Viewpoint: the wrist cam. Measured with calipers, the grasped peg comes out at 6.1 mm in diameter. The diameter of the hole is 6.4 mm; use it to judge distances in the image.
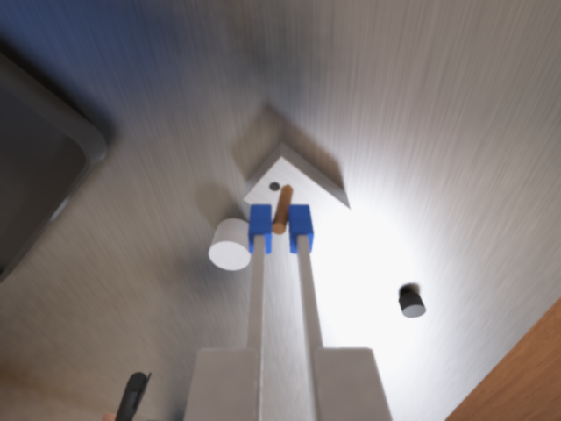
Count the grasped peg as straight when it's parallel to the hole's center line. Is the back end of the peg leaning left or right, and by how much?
Left, 6°
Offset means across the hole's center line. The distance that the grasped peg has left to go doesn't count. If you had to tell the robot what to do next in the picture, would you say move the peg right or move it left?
I'd say move it left.
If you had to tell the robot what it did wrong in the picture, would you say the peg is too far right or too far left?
I'd say it's too far right.
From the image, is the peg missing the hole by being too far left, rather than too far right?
No
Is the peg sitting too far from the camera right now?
No
